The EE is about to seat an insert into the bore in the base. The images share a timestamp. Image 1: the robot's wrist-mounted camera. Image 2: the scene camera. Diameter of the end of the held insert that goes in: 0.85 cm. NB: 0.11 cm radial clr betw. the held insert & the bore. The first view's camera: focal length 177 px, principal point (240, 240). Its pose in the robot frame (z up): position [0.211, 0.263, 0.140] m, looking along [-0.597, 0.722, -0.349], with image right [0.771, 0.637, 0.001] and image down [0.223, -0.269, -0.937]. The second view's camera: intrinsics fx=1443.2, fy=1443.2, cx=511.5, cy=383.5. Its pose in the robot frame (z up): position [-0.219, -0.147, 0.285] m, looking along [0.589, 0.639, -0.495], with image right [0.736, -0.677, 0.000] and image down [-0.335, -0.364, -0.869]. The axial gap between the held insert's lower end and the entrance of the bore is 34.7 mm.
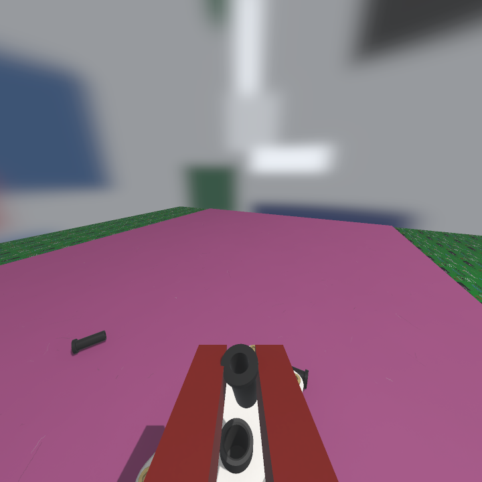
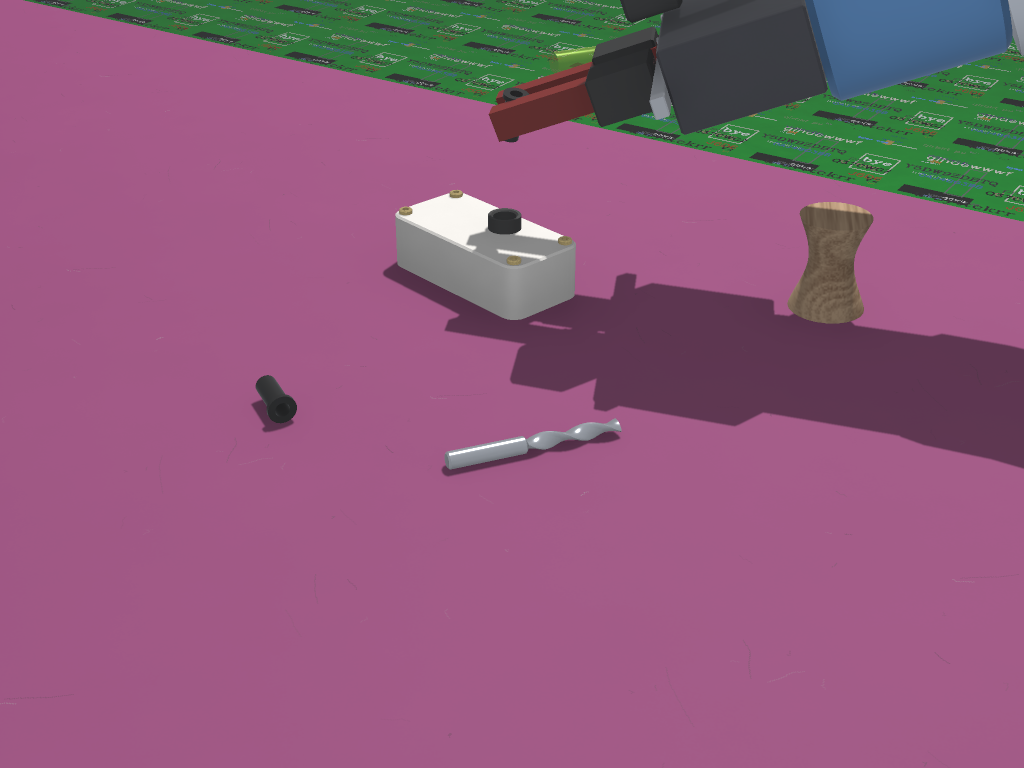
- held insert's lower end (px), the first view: (246, 392)
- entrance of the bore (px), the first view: (236, 439)
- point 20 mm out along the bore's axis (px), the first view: (235, 412)
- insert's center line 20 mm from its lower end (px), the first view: (239, 364)
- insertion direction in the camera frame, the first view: [0.00, 0.94, 0.35]
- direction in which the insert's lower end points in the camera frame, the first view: [0.12, 0.86, 0.50]
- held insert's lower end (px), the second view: (508, 137)
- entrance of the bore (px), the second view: (504, 214)
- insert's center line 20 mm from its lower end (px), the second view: (516, 96)
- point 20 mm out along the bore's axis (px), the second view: (504, 172)
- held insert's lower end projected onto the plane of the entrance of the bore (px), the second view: (509, 211)
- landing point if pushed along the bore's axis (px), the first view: (245, 444)

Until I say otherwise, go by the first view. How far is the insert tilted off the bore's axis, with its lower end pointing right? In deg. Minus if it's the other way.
7

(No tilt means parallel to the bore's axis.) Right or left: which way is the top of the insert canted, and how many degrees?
Left, 7 degrees

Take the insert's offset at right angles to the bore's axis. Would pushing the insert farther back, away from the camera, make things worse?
No

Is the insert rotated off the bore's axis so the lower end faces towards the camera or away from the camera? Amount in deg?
away, 10°

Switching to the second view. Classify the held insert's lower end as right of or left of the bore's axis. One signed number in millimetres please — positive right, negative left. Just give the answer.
1.9

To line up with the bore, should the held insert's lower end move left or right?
left
